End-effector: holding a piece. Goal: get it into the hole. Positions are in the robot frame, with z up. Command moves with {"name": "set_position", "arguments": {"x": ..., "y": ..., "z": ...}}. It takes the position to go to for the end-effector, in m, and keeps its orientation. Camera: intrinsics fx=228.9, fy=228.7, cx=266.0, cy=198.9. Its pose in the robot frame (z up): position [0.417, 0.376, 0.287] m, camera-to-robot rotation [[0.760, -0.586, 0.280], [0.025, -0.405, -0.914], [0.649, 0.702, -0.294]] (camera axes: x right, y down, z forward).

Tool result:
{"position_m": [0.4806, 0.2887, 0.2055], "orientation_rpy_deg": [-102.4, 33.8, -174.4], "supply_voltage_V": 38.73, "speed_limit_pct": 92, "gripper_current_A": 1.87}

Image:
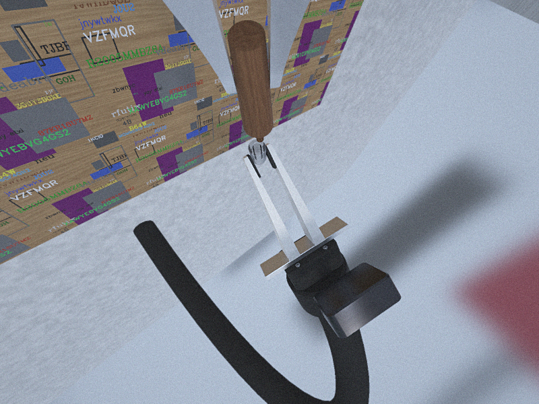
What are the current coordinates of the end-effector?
[0.4806, 0.2887, 0.2055]
